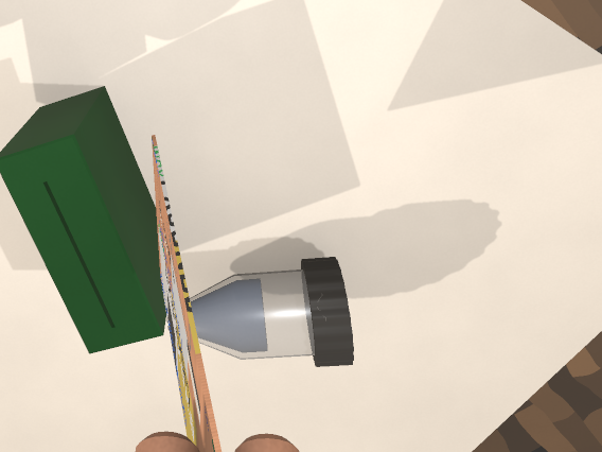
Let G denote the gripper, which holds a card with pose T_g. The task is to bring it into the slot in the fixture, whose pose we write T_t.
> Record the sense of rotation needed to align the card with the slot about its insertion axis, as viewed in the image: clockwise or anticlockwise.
anticlockwise
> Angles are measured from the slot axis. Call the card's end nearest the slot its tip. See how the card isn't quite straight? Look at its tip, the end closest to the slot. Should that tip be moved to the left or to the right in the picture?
Right
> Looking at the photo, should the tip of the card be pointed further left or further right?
It should be pointed further right.
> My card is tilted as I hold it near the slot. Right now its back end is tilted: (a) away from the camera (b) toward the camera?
a
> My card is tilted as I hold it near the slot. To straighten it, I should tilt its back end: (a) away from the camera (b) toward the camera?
b
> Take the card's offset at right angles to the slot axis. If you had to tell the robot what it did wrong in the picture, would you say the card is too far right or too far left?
I'd say it's too far right.
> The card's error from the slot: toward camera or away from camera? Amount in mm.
Toward camera, 29.9 mm.
